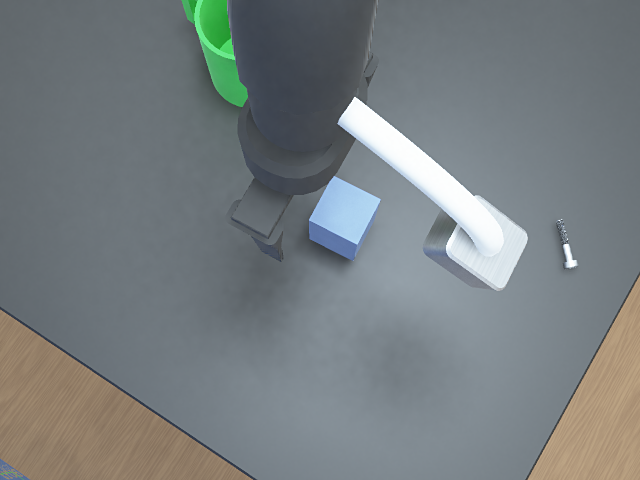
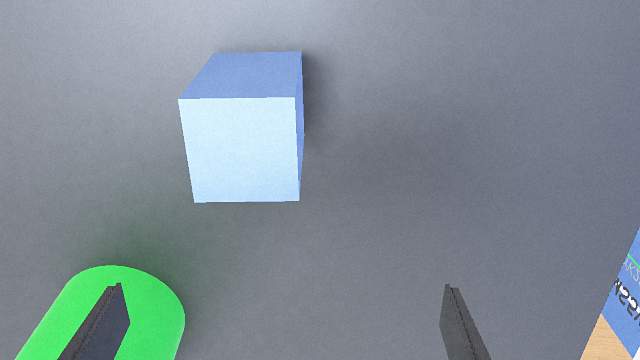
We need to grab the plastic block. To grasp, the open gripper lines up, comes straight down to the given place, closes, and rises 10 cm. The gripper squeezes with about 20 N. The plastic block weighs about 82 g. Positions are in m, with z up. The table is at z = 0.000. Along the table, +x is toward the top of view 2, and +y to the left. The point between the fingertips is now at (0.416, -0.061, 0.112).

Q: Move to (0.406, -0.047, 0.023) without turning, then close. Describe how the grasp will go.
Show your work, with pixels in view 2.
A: Open fingertips: (167, 182) and (364, 183)
Their height above the table: 0.023 m
Way in: clear.
Between the pads: nothing. They close 0.005 m to the side of it.
Answer: The fingers miss it, and close on air.
